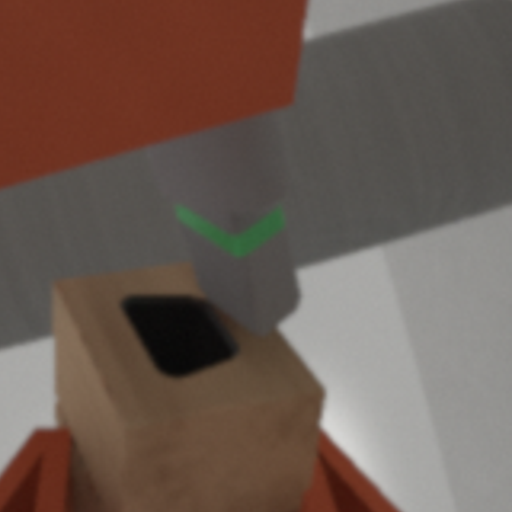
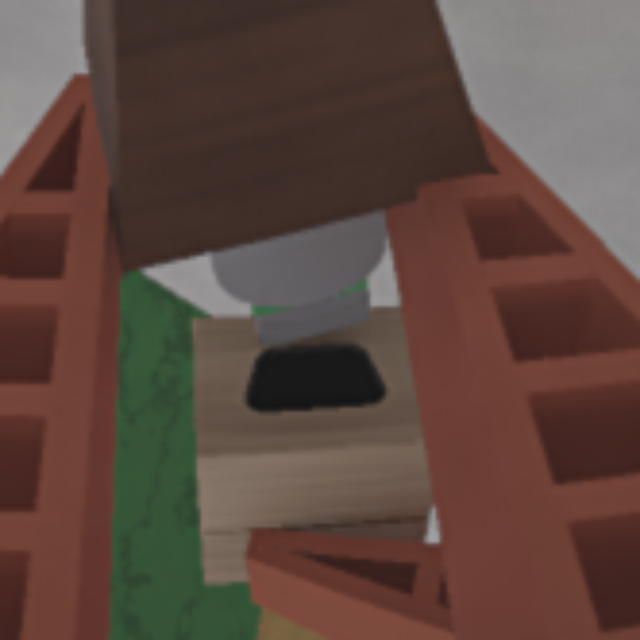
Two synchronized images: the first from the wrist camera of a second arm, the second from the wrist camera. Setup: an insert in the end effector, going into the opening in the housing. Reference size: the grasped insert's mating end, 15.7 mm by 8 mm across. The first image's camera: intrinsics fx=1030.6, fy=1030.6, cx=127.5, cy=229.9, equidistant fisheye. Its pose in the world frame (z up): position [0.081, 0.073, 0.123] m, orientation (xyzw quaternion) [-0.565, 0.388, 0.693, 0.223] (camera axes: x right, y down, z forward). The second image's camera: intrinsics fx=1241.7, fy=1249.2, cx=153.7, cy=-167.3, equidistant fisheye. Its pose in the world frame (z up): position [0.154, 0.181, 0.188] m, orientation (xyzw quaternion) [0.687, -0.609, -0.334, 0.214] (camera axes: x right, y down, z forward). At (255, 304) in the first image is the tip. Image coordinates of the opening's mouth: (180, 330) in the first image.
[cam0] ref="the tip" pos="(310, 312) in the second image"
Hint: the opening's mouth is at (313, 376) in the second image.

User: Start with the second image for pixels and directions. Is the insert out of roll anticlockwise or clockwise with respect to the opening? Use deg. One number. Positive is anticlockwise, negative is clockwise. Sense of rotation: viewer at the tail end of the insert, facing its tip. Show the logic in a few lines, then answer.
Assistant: Across its tip, its midline runs from (262, 324) to (358, 300)
Matched to the opening, that would run from (261, 318) to (359, 306)
So it's rolled about 8° anticlockwise
=> 8

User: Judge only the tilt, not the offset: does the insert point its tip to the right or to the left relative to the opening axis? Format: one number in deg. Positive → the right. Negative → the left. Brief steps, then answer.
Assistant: Tip at (310, 312)
50 mm back along its center line: (278, 117)
If it were straight, that would be at (317, 23)
The difference has a component of 35.5 px to the left
At about 9.03 px/mm, that's 35.5 / 9.03 = 3.9 mm
Its tail end leans asin(3.9 / 50) = 4° that way, so its tip points to the right
=> 4

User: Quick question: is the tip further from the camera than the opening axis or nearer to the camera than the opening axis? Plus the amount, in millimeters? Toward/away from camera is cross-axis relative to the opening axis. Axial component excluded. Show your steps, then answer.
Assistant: The second image: tip at (310, 312), opening at (313, 376)
The first image: tip at (255, 304), opening at (180, 330)
Let g be the gap along the axis, d the offset away from the second image's camera, and s the offset to the right in the second image
s ≈ -0.8 mm
In the second image it looks 9.0 mm out along the axis: 0.62 g + 0.79 d = 9.0
In the first image it looks 9.1 mm across the axis (right is positive): 0.96 d + 0.26 s = 9.1
Solving: g = 2.2 mm, d = 9.7 mm
=> 9.7 mm further

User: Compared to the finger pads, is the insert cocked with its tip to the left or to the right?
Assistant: right

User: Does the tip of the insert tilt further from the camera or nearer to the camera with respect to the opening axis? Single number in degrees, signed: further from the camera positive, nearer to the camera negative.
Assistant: 17
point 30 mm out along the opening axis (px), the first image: (194, 101)
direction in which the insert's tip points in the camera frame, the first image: [0.27, 0.86, 0.43]
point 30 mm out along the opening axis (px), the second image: (320, 222)
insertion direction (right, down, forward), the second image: [0.06, 0.89, 0.45]
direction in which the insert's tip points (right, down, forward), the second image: [0.17, 0.72, 0.67]
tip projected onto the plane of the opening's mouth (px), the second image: (310, 323)
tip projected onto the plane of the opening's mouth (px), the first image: (253, 319)
